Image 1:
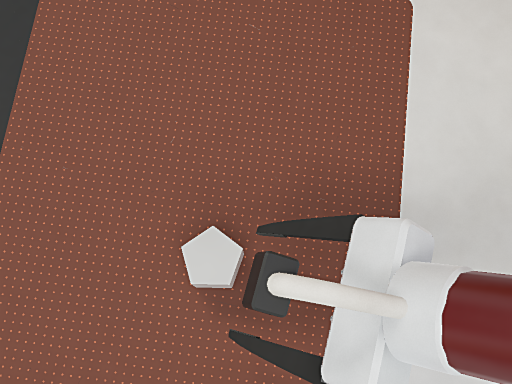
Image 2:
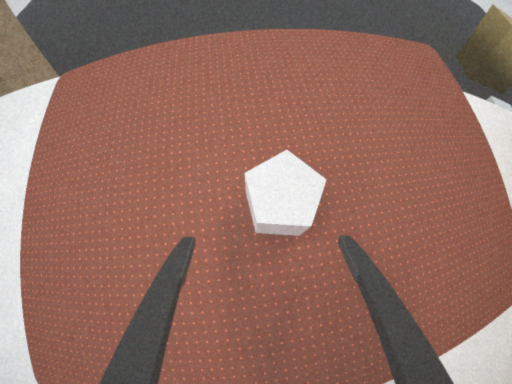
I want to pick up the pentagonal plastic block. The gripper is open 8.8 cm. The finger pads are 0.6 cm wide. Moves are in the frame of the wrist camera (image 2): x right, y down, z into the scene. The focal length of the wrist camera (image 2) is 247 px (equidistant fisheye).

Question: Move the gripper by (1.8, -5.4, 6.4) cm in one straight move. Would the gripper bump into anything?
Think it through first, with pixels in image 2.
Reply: Path of the gripper's tip: (268, 240) to (285, 163)
Height above the table: 5.2 cm to 0.9 cm
Nothing is in the way.
Answer: No.
